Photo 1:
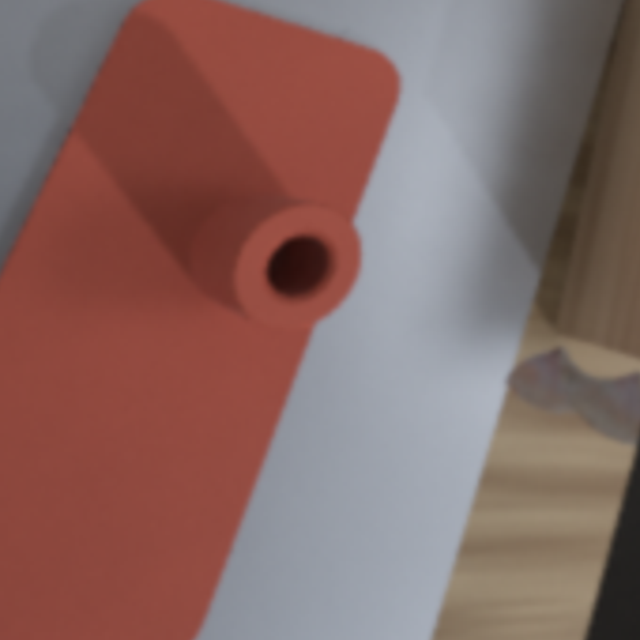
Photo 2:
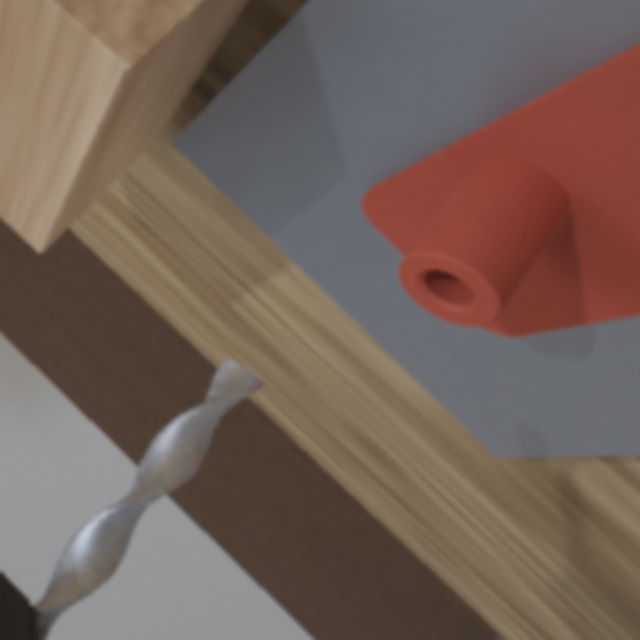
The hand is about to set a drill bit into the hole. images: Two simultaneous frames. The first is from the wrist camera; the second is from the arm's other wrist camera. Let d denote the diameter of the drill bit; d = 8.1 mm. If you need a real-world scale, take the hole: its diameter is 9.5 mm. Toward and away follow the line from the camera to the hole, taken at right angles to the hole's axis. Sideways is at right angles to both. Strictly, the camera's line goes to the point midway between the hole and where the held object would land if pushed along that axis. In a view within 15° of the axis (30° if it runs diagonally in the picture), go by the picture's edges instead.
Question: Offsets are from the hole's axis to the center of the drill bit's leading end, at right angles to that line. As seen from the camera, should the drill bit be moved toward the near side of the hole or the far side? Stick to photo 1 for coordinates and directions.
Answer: near
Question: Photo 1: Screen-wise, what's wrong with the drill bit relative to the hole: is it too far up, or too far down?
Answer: It's too far down on the screen.
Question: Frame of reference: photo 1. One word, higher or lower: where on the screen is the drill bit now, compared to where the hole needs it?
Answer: lower
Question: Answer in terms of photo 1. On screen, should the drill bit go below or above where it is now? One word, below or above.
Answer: above
